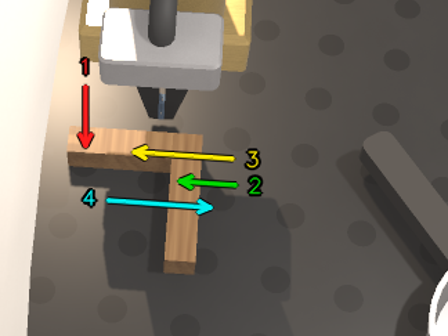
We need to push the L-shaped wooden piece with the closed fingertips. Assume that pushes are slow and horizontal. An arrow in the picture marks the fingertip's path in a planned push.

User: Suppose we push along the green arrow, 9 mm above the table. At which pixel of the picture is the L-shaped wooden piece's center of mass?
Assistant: (156, 179)

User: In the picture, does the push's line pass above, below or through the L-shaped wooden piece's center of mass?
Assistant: Through it

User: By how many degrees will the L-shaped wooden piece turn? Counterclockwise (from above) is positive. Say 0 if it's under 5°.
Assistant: 0
